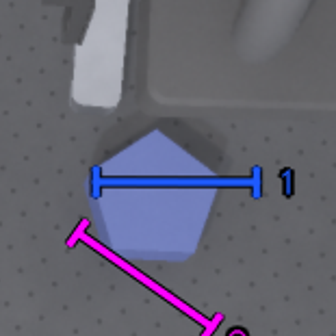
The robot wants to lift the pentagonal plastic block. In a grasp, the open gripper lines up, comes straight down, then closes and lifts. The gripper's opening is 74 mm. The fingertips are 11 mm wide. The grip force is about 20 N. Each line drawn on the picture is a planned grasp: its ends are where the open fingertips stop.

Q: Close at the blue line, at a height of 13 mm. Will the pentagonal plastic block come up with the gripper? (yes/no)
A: no
